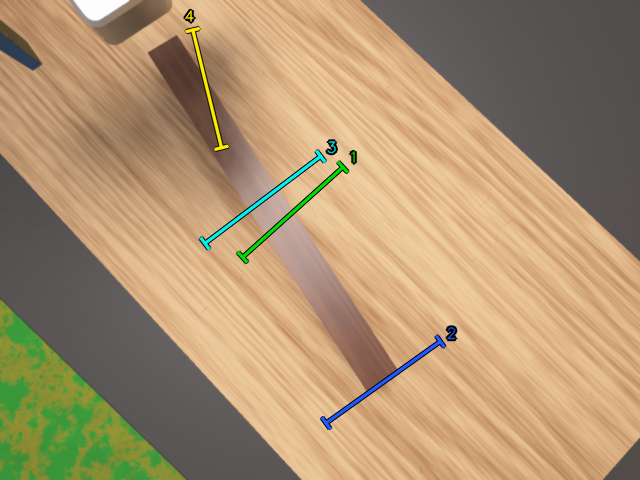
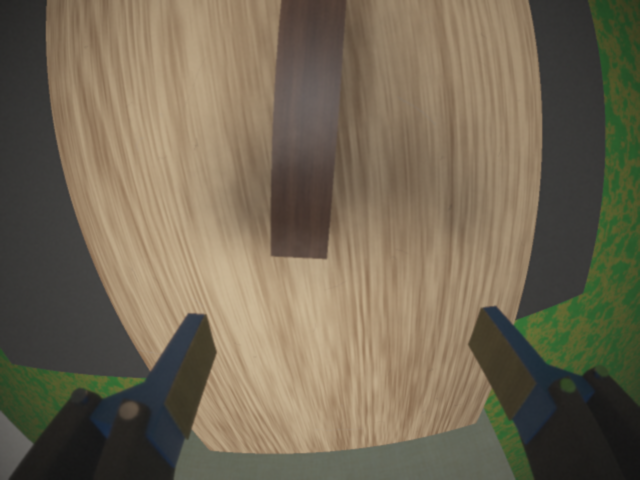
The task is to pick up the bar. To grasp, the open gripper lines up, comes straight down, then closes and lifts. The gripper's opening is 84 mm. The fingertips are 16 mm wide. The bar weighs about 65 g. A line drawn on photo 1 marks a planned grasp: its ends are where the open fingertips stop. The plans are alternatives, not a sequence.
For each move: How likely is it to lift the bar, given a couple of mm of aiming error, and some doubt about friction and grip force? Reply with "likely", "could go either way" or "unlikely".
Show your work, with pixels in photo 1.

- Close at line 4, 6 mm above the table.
Open fingertips: [192, 30] and [221, 147]
Way in: a finger hits the bar at [228, 137].
Answer: unlikely

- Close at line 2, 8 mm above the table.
Open fingertips: [326, 423] and [440, 341]
Way in: clear.
The fingers overlap it by 12 mm from their tips.
Width at the pads: 21 mm
Once gripped, the pads press on it head-on.
Weight: about 65 g
Center of mass: [270, 208], 122 mm horizontally from the middle of where it's gripped
The pads can hold that.
Answer: likely

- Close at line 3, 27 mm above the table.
Open fingertips: [204, 243] and [320, 156]
Way in: clear.
Between the pads: nothing. They close 6 mm short of it.
Answer: unlikely
